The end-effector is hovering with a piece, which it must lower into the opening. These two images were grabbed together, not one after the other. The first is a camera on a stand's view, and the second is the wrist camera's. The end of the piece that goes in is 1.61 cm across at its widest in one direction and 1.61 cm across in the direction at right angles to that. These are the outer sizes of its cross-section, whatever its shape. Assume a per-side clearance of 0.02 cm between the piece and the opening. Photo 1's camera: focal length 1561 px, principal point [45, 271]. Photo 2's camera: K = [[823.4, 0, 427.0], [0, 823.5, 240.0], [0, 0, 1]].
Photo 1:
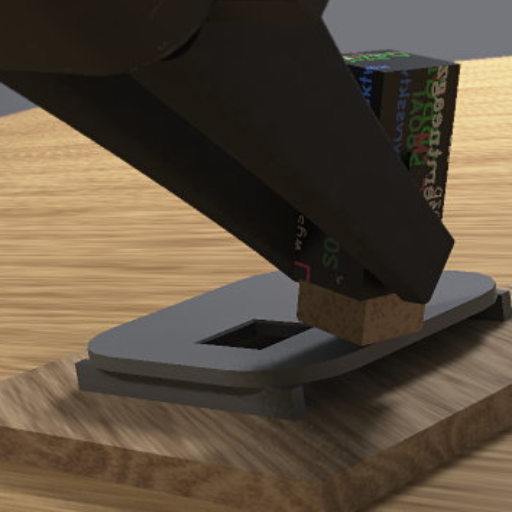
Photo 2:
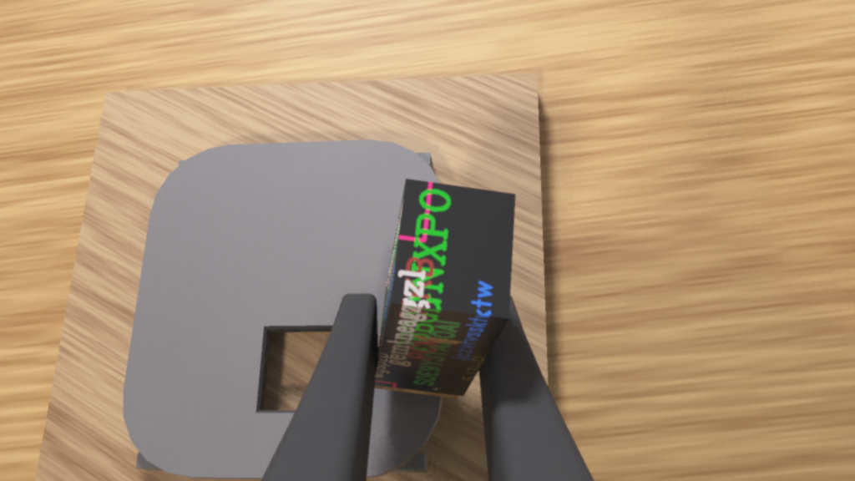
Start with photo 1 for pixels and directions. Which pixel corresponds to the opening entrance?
[257, 333]

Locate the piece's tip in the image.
[358, 326]

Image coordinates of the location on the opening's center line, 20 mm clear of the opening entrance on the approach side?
[242, 233]

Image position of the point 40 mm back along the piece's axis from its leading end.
[381, 111]

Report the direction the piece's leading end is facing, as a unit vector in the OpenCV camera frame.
[-0.04, 0.95, 0.30]

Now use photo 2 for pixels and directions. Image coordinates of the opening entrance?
[302, 368]

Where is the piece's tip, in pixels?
[418, 353]

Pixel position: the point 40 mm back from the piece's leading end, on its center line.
[446, 271]

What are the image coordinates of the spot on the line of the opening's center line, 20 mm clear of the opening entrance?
[274, 343]

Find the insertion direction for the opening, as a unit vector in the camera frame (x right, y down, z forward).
[0.11, 0.36, 0.93]

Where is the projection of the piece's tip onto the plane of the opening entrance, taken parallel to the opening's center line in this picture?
[420, 356]

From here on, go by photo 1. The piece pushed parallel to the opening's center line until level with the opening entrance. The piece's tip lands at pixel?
[360, 339]

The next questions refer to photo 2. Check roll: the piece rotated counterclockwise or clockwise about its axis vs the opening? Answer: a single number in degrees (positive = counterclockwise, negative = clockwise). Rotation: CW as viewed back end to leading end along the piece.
-4

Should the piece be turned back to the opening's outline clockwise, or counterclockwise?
counterclockwise

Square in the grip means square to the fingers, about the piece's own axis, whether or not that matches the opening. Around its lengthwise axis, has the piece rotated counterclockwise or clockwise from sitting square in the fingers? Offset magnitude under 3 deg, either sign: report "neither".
clockwise

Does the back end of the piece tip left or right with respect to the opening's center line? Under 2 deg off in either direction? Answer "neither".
right

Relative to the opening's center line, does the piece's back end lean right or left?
right

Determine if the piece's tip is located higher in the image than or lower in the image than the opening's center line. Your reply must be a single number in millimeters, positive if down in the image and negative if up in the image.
-1.7

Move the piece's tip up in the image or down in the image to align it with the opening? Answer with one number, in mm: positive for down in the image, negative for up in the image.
1.7

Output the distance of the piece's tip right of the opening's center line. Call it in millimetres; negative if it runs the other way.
23.5

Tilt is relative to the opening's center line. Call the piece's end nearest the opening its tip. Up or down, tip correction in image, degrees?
Up 5°

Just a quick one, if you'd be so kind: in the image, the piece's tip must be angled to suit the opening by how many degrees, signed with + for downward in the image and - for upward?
-5°

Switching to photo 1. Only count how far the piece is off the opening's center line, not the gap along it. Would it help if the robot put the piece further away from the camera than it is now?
Yes

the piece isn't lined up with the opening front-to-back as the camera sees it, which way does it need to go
back, away from the camera
